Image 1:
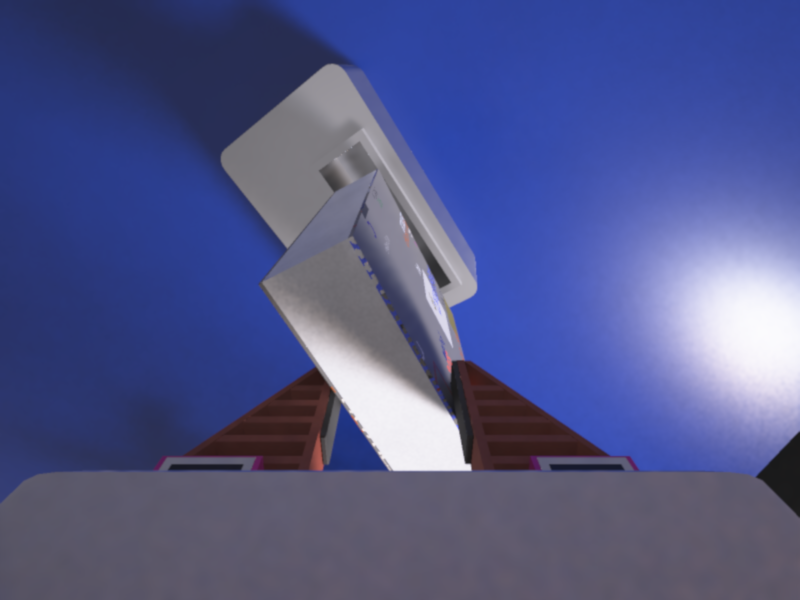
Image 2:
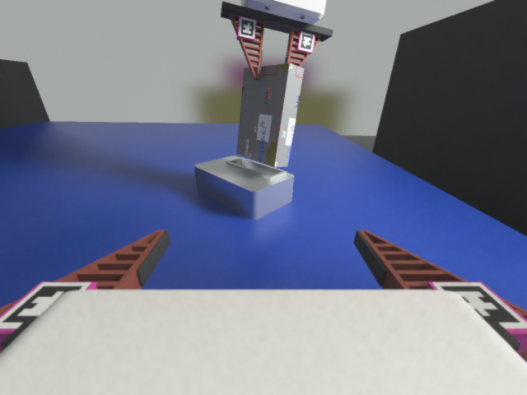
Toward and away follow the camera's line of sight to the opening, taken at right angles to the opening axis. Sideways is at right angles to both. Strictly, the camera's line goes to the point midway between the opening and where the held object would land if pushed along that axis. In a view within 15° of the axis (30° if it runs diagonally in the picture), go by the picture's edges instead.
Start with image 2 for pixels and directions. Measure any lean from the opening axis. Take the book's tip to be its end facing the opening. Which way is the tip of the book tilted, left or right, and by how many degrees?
Left, 6 degrees
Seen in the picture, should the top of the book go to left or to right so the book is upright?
left
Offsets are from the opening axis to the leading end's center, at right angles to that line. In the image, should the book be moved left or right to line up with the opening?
Left
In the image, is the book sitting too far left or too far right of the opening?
Right
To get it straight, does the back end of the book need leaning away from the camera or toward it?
Toward the camera
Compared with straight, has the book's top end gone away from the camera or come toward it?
Away
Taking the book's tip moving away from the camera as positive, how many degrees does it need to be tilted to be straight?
6°
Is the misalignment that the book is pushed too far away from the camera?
No
